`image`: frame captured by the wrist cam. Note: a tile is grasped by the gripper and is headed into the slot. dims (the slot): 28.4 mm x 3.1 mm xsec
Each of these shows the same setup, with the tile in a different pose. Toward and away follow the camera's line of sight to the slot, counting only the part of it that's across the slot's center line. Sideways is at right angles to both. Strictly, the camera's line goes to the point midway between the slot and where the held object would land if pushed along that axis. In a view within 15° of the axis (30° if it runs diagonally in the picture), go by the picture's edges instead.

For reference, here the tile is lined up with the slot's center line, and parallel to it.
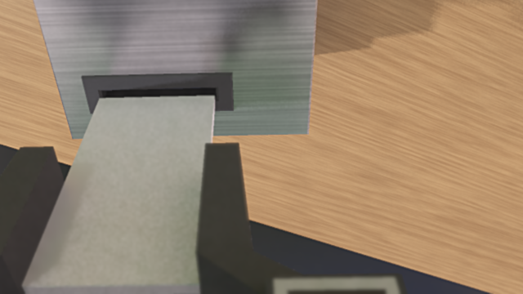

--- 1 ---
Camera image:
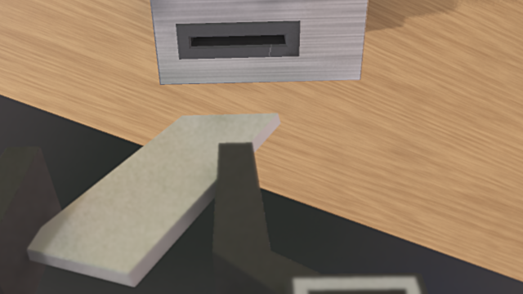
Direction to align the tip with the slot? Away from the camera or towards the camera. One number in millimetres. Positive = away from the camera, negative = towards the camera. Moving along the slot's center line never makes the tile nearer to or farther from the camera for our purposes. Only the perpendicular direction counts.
-5.5
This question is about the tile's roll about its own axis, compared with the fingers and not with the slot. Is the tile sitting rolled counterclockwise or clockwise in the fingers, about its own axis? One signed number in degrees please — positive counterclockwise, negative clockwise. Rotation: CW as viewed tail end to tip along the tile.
16
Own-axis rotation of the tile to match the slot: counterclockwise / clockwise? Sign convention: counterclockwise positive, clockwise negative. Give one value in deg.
-17
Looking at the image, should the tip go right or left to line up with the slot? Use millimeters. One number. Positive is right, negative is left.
2.0

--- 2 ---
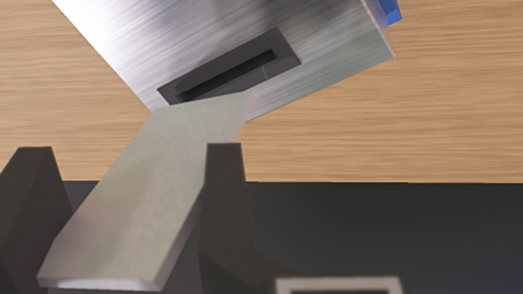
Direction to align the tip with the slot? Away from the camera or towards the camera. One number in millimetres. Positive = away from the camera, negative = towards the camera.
-4.0
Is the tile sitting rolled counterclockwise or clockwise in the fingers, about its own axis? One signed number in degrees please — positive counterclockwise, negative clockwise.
22
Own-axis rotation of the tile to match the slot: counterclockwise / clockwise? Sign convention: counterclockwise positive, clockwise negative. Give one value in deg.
10
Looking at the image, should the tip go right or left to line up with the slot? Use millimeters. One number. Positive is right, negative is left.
3.1

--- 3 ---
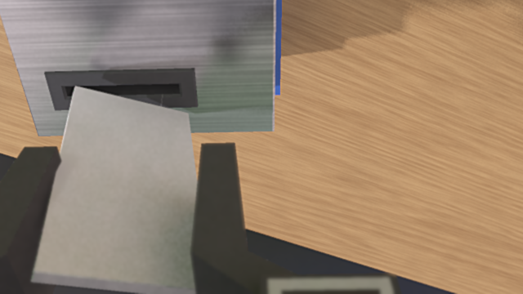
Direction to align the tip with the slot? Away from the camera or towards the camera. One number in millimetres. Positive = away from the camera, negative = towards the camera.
-0.1
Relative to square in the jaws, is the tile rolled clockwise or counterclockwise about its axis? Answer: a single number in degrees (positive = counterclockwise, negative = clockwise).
-25
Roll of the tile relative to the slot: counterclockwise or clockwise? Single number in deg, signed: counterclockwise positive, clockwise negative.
-25
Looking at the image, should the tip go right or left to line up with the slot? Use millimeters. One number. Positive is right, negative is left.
-3.3

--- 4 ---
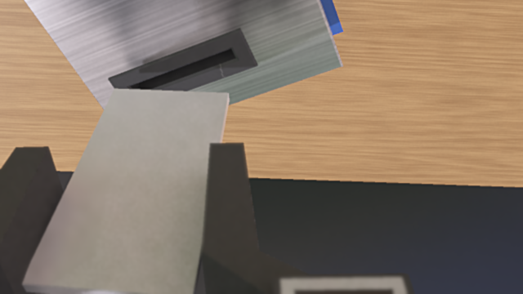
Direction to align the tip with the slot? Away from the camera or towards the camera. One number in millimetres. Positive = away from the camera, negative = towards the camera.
-1.7
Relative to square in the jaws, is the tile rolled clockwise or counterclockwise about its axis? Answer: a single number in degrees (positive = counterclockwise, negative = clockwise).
0
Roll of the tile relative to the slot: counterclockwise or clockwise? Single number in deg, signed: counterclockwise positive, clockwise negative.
-21
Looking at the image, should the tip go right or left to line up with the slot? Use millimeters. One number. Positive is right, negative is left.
1.5

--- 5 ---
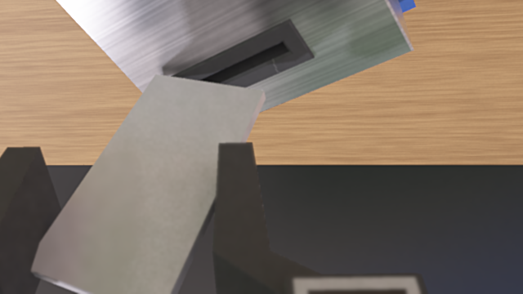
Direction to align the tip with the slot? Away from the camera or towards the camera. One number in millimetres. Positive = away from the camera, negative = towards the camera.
-2.4
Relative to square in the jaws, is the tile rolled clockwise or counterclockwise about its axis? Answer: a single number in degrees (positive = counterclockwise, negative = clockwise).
9
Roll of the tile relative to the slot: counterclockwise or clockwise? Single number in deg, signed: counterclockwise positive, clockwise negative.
-25
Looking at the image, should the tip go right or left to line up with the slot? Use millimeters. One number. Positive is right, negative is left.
4.9

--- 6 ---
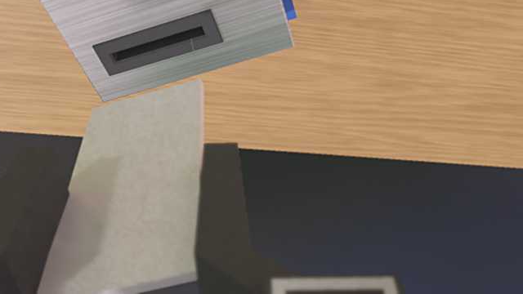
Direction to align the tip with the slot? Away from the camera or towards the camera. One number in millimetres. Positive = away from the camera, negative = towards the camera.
2.3
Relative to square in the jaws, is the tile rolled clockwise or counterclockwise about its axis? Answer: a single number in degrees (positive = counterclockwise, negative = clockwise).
15
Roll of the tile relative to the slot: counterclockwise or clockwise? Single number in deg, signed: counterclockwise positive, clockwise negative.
-1

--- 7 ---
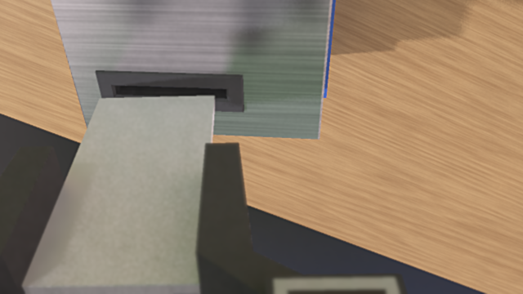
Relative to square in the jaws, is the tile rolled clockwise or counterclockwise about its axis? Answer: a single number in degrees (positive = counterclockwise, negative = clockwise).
0
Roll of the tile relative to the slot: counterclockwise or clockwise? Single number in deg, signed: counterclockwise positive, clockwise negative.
0
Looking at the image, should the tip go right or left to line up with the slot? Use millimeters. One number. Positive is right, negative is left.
2.2
